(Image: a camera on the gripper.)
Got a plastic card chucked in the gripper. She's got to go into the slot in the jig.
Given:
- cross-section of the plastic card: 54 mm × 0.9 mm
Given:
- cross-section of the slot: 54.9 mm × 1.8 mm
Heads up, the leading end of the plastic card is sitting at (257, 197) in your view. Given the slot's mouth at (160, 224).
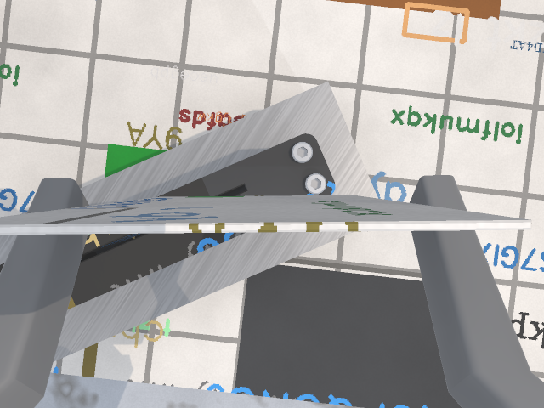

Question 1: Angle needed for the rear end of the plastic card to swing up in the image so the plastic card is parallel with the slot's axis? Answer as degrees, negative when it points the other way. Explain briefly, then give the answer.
Tip at (257, 197)
50 mm back along its center line: (249, 206)
If it were straight, that would be at (249, 198)
The difference has a component of 8.8 px down in the image
At about 5.92 px/mm, that's 8.8 / 5.92 = 1.5 mm
Its rear end leans asin(1.5 / 50) = 2° that way, so its tip points up in the image
Answer: 2

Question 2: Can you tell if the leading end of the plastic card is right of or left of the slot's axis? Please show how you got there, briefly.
Tip at (257, 197), slot at (160, 224)
Gap along the axis ≈ 7.9 mm
Pushed straight in, it lands at (257, 197)
Its miss has a component of 97.6 px right
Scale that way ≈ 3.38 px/mm
Offset = 97.6 / 3.38 = 28.9 mm
Answer: Right

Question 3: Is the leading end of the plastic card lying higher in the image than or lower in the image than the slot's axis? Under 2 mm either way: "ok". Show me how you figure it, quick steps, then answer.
Tip at (257, 197), slot at (160, 224)
Gap along the axis ≈ 7.9 mm
Pushed straight in, it lands at (257, 197)
Its miss has a component of 26.6 px up in the image
Scale that way ≈ 3.38 px/mm
Offset = 26.6 / 3.38 = 7.9 mm
Answer: Higher

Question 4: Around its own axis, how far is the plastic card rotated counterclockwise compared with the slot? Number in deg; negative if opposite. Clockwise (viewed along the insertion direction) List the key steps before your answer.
Across its tip, its midline runs from (165, 198) to (348, 196)
Matched to the slot, that would run from (172, 234) to (341, 161)
So it's rolled about 23° clockwise
Answer: -23
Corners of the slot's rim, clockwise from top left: (75, 257), (242, 185), (244, 190), (77, 263)
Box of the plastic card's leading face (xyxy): [164, 195, 348, 200]
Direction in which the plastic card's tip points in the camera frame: [-0.01, -0.04, 1.00]
